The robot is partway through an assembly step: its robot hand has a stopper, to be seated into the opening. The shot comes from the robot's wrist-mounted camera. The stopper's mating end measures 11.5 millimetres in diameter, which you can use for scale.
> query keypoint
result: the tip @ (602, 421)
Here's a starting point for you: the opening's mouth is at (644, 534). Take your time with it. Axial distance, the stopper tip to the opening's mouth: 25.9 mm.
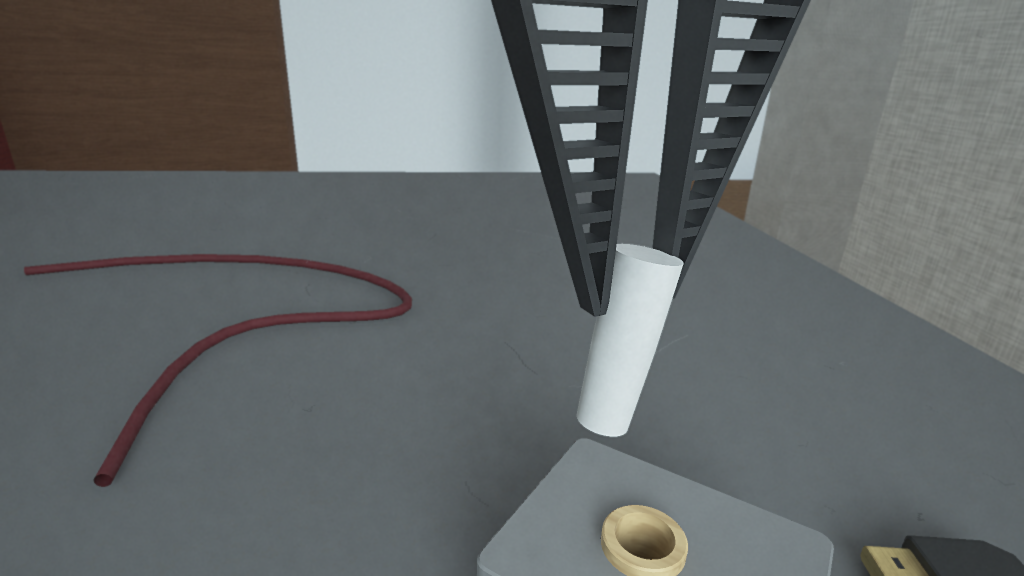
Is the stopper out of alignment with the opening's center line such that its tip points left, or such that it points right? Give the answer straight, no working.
left
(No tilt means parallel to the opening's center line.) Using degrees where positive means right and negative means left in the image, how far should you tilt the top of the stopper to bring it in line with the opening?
-7°
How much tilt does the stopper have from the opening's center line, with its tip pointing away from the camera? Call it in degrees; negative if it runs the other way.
-7
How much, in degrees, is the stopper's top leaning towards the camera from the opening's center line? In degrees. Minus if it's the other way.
-7
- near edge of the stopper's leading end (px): (599, 434)
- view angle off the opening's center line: 45°
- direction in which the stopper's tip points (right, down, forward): [-0.19, 0.93, 0.30]
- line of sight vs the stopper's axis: 62°
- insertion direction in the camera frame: [-0.04, 0.92, 0.39]
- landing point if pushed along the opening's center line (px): (589, 524)
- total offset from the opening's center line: 11.2 mm
